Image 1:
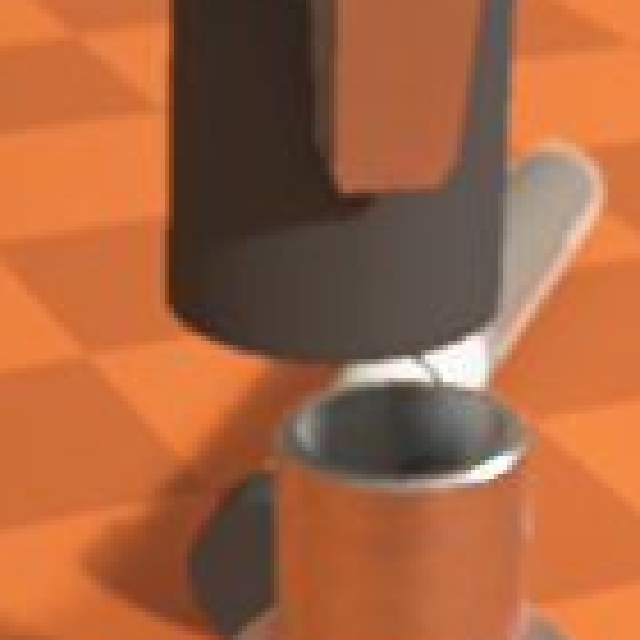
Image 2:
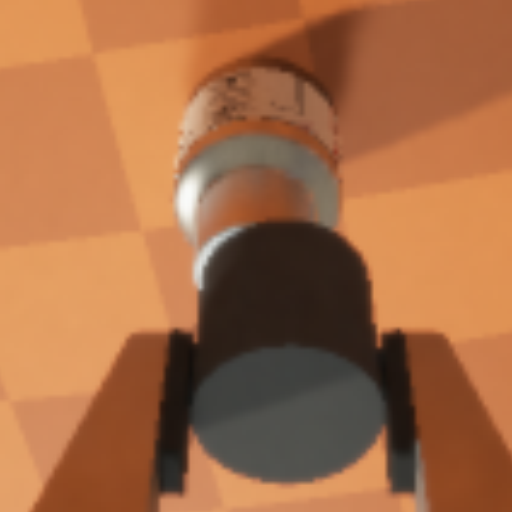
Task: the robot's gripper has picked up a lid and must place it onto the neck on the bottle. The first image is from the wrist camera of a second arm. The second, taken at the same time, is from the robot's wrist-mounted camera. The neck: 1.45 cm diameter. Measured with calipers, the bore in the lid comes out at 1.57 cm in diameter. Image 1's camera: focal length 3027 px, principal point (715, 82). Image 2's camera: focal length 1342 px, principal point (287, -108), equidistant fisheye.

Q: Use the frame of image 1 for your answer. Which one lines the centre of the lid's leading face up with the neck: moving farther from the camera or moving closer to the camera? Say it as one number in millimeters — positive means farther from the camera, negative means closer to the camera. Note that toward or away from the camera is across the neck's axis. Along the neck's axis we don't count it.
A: -2.7

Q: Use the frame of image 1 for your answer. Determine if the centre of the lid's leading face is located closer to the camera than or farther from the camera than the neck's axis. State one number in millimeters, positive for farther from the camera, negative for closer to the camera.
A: 2.7

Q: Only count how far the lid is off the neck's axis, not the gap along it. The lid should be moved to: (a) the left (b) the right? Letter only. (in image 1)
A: b

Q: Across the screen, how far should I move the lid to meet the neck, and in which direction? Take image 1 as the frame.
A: 3.9 mm to the right

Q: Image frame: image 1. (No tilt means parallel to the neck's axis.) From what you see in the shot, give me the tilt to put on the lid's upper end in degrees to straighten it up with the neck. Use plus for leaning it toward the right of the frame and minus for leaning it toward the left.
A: -2°

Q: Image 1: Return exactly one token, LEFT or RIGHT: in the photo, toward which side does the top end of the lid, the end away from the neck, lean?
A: RIGHT
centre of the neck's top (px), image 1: (402, 428)
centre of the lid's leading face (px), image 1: (333, 301)
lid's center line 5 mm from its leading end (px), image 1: (336, 218)
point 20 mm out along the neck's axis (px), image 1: (404, 94)
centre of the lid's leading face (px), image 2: (285, 286)
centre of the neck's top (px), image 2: (254, 275)
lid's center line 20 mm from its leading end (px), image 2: (287, 406)
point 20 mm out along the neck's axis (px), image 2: (251, 383)
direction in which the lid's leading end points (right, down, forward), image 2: [-0.01, -0.35, 0.94]
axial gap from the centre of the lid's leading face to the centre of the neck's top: 6.6 mm
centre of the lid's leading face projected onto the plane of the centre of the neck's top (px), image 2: (285, 253)
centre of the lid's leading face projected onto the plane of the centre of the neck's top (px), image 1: (333, 408)
